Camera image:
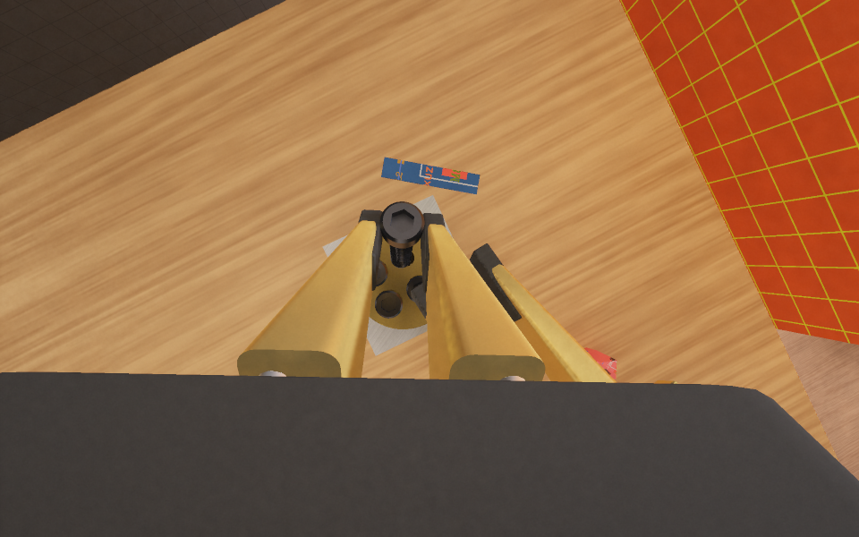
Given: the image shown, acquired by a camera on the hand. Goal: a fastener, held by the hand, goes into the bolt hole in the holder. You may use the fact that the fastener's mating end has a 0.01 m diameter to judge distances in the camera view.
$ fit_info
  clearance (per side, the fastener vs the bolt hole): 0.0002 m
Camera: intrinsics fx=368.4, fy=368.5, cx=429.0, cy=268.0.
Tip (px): (400, 258)
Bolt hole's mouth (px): (405, 257)
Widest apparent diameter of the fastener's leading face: 20 px
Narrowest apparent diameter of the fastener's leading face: 19 px
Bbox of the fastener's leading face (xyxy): [390, 248, 410, 268]
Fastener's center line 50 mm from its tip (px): (402, 221)
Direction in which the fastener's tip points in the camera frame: [-0.09, 0.23, 0.97]
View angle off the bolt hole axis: 1°
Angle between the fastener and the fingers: 44°

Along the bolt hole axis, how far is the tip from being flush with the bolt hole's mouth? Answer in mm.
Can't tell exactly from nearly end-on: probably 32 to 55 mm. A look from the side would help.
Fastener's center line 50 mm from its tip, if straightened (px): (396, 258)
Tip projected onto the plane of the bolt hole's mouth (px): (402, 258)

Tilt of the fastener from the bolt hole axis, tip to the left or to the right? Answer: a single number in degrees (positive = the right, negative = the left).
-2

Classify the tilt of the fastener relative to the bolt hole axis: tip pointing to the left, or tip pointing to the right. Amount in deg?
Left, 2°

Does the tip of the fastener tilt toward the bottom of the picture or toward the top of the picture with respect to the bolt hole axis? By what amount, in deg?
Down, 15°

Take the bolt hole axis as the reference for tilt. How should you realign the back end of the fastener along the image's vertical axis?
Tilt it down

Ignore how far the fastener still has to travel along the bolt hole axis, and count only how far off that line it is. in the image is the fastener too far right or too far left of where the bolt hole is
too far left

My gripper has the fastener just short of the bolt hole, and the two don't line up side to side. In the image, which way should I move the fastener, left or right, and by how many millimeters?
Right, 2 mm

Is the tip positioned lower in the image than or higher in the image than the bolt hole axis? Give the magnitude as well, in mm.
0 mm
